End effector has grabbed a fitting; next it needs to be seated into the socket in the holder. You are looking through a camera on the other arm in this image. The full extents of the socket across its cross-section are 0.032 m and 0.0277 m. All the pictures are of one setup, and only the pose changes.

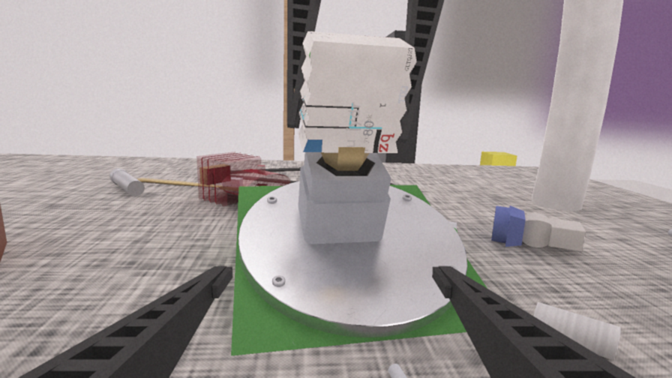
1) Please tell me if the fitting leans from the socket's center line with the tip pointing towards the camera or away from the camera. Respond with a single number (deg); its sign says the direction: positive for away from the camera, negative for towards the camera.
0
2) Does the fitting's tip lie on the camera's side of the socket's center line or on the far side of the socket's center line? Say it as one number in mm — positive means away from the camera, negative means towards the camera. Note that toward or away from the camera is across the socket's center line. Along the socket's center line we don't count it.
0.0
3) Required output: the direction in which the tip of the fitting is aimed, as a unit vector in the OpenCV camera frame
[-0.10, 0.85, 0.52]

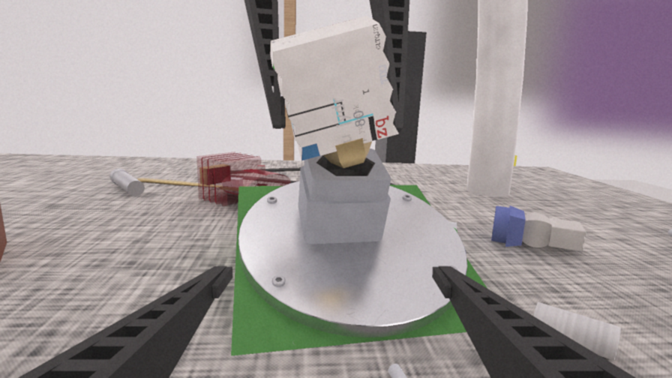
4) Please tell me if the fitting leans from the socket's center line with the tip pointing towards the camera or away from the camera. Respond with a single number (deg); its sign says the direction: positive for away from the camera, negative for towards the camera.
5
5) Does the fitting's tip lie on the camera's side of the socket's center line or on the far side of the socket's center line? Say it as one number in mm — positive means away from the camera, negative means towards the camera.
-3.9
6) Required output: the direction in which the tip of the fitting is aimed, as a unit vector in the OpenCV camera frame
[0.20, 0.80, 0.56]

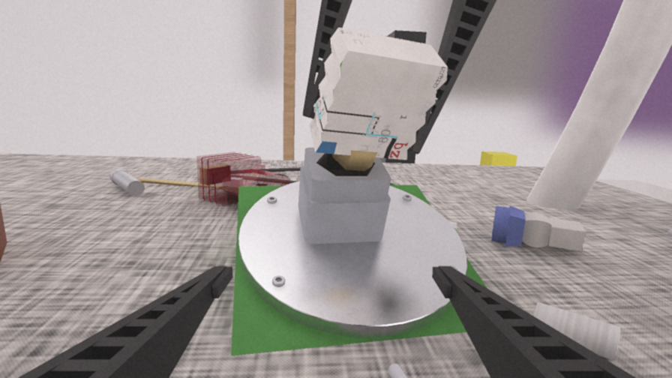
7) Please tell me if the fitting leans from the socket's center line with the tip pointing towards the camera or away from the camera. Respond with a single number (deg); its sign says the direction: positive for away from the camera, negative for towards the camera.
11
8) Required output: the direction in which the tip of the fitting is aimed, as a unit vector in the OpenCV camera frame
[-0.25, 0.70, 0.67]

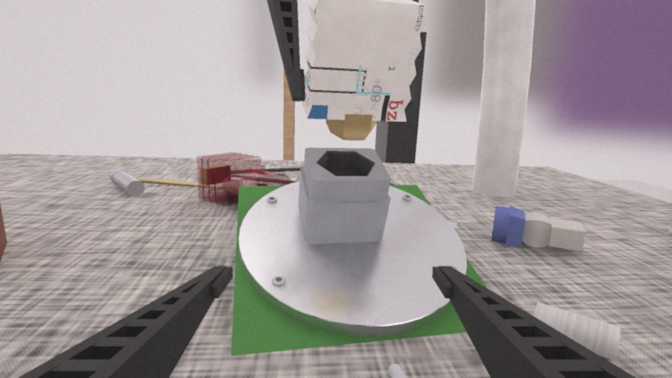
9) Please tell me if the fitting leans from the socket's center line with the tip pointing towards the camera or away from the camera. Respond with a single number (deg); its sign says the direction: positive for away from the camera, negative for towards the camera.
0
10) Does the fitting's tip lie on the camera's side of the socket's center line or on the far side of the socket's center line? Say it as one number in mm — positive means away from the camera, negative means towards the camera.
0.0
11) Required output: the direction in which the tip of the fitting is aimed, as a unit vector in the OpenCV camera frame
[-0.10, 0.85, 0.52]

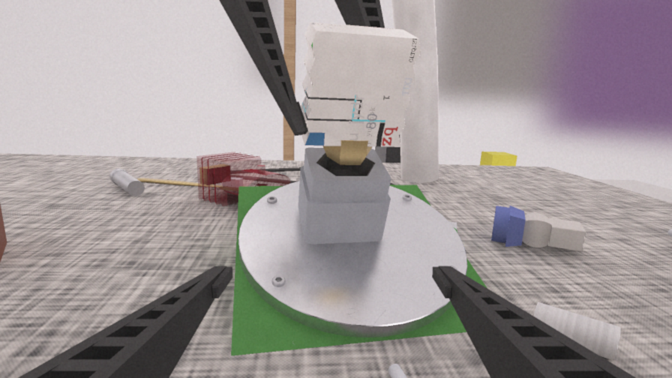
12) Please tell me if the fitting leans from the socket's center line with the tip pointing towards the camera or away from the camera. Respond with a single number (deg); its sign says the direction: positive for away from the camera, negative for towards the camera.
0
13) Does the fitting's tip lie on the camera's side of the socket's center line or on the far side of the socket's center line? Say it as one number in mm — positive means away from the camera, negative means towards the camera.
-1.3
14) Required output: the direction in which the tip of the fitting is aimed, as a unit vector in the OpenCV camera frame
[-0.11, 0.85, 0.52]

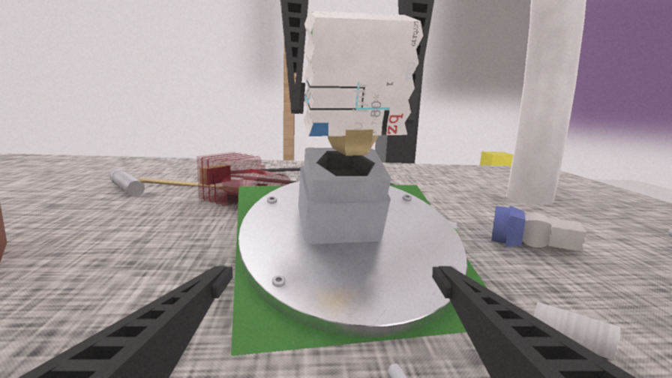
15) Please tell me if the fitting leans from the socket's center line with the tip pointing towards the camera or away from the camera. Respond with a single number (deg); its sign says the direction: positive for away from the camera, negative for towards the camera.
-1
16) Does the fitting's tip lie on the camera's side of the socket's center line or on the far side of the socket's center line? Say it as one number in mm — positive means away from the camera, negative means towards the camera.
-1.9
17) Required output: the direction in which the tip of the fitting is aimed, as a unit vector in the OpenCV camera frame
[-0.06, 0.86, 0.51]

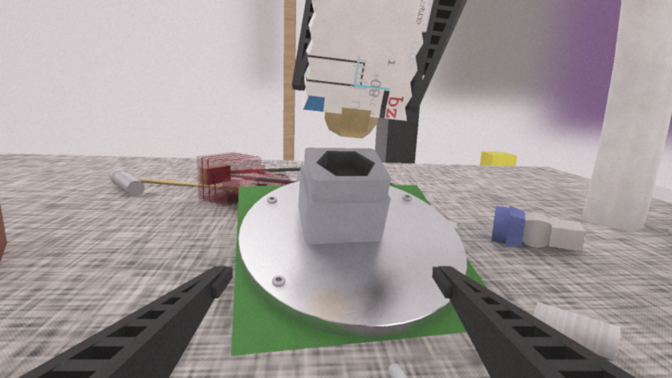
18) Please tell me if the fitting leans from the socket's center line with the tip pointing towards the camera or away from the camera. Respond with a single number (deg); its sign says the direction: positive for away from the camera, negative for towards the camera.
-6
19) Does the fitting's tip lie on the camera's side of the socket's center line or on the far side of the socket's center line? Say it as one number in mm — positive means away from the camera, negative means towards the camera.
-5.4
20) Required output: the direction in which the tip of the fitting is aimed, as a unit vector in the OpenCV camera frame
[-0.13, 0.89, 0.43]

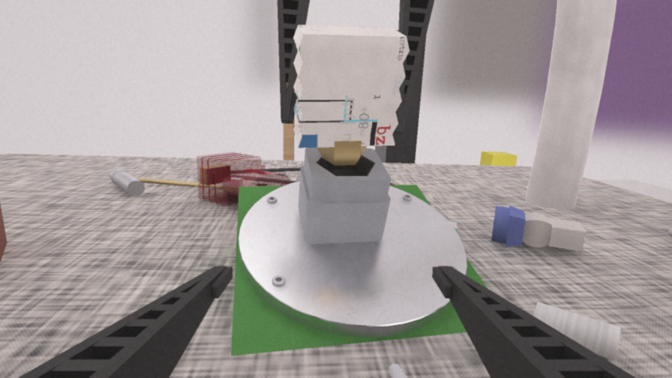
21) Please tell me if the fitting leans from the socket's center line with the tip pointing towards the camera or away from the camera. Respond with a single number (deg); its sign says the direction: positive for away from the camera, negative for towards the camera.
1
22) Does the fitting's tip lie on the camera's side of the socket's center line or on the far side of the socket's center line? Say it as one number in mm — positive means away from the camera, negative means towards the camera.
-1.0
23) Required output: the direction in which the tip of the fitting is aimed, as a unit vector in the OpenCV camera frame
[-0.06, 0.85, 0.53]
